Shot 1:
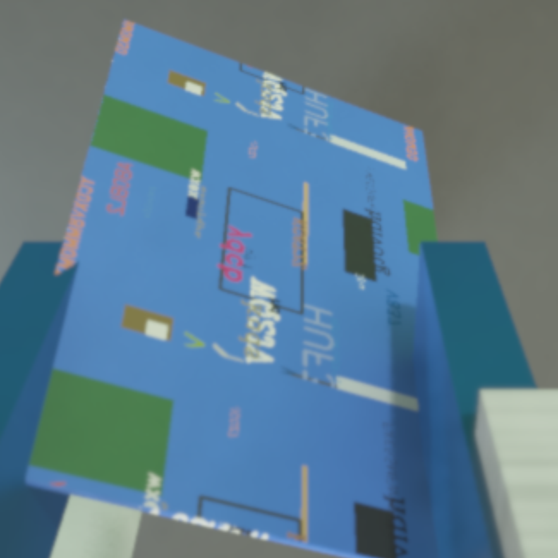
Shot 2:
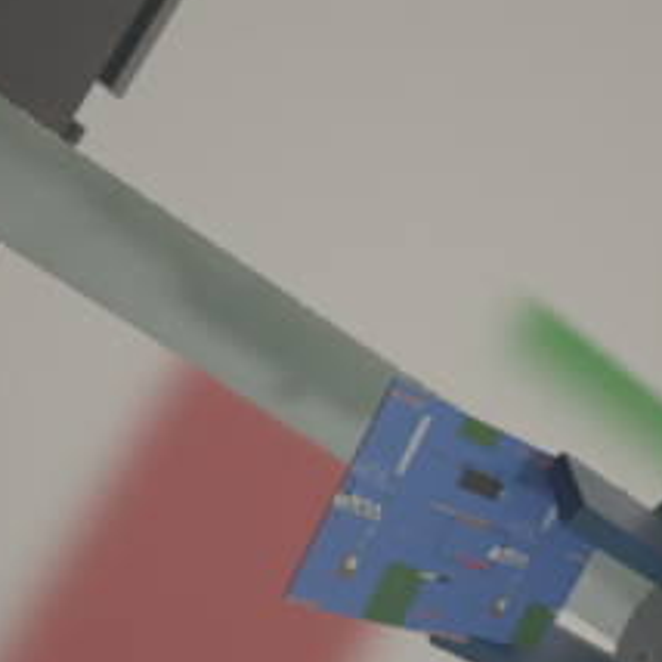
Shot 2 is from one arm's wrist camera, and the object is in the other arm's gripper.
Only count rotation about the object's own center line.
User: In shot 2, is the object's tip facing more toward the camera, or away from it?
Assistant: Toward

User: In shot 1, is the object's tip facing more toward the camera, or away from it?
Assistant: Away

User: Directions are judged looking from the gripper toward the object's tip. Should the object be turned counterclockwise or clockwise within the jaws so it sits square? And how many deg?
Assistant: 24° counterclockwise
